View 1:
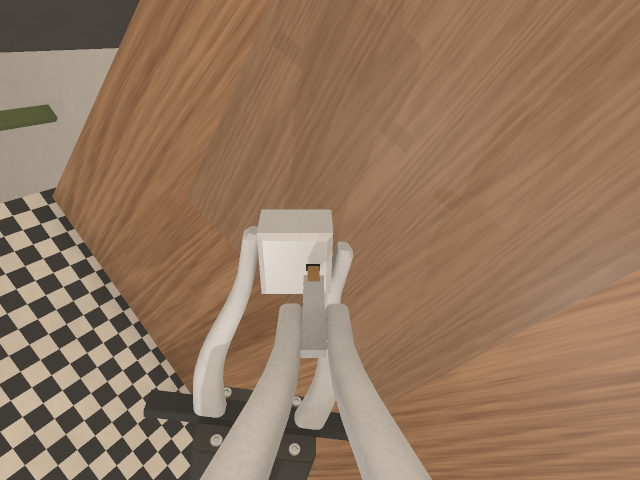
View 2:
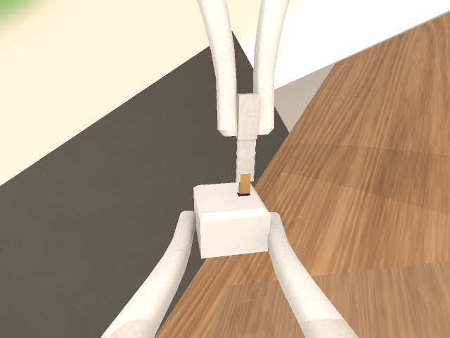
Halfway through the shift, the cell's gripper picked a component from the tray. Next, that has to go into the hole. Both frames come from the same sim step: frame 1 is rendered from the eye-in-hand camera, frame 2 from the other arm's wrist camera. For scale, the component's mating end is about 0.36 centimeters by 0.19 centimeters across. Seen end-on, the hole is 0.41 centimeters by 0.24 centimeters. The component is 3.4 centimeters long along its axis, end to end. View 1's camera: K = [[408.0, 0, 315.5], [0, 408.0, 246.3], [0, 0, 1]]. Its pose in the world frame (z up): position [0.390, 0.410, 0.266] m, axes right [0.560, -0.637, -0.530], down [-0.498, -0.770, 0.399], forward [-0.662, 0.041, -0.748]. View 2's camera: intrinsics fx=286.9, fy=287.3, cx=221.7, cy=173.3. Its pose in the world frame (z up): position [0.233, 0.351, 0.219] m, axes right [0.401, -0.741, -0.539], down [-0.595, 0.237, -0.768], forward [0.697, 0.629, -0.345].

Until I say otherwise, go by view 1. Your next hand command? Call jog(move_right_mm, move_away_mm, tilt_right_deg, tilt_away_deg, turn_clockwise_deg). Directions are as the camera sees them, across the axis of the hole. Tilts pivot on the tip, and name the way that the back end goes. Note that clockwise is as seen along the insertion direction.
jog(-0.2, 0.1, 0, 0, 0)

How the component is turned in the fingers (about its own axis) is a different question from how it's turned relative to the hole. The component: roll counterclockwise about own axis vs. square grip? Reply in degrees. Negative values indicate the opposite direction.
0
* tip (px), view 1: (313, 268)
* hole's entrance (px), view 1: (313, 267)
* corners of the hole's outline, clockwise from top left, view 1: (306, 264), (319, 264), (319, 270), (306, 270)
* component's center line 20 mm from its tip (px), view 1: (313, 314)
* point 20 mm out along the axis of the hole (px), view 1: (313, 312)
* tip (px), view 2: (244, 192)
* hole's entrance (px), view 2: (243, 194)
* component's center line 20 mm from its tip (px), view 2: (246, 137)
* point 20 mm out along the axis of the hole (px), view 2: (246, 139)
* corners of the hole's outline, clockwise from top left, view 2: (237, 192), (248, 192), (250, 195), (238, 196)
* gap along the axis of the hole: 1 mm
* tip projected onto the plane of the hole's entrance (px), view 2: (244, 193)
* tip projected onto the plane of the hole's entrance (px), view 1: (313, 267)
